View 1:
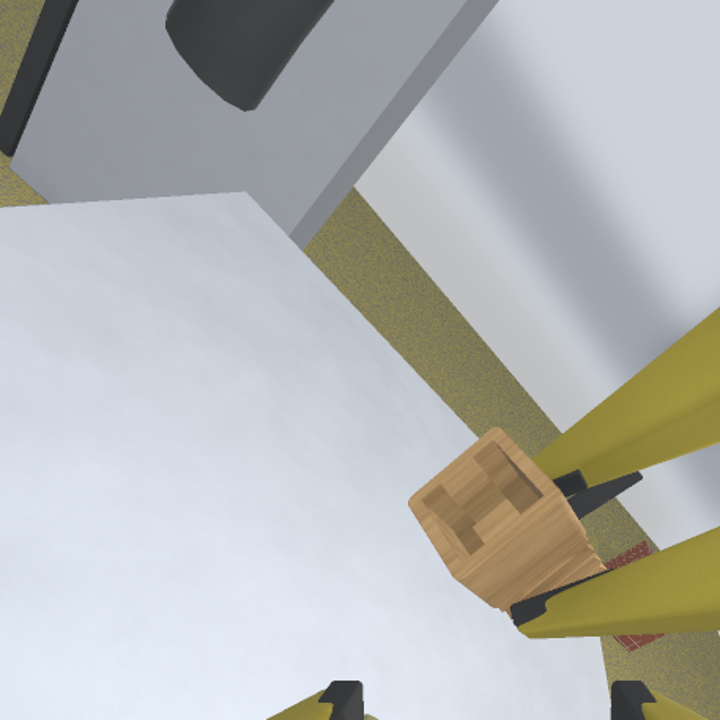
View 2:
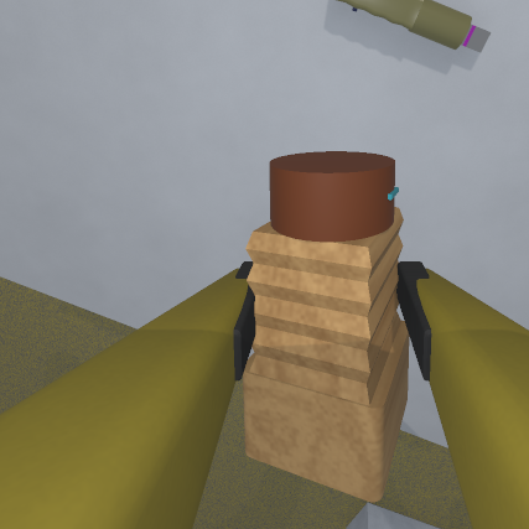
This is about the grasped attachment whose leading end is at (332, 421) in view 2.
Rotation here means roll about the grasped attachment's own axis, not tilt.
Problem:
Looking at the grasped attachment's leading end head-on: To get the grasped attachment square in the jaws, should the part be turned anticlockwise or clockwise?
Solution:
Clockwise
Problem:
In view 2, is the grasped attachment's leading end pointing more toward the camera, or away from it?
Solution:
Away
